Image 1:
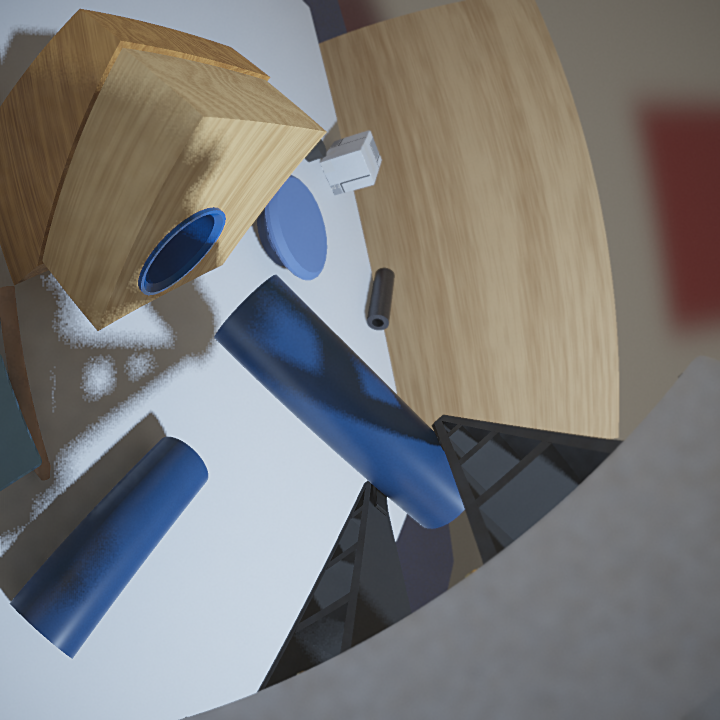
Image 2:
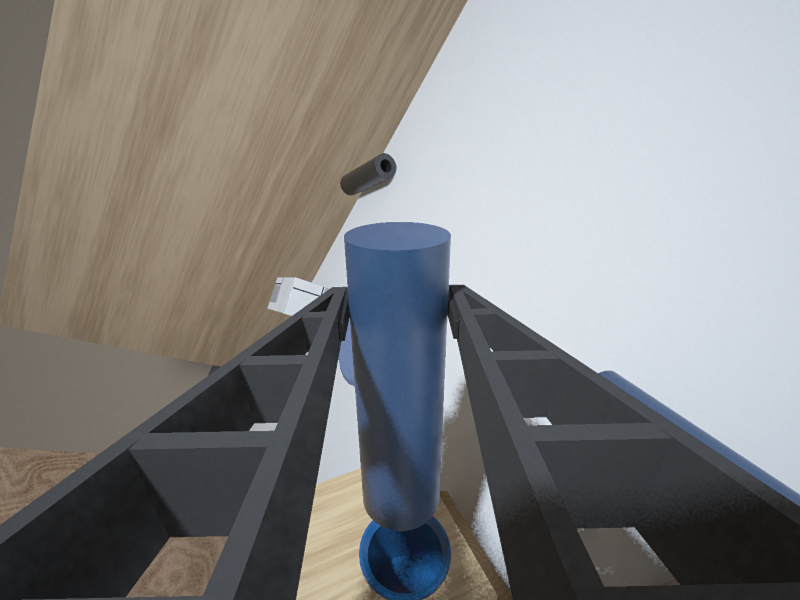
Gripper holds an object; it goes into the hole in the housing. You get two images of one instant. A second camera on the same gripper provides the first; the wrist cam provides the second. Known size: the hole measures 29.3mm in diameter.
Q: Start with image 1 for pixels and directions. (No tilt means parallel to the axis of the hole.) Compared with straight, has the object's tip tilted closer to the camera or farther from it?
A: Closer to the camera.
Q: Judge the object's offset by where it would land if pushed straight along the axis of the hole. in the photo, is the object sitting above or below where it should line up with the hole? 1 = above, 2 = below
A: 1
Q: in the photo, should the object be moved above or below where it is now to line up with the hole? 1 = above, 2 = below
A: 2
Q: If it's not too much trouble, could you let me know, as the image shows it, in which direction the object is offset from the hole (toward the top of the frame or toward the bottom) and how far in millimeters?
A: Toward the top of the frame, 2 mm
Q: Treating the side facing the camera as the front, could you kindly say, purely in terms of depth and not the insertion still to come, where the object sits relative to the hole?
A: Behind it
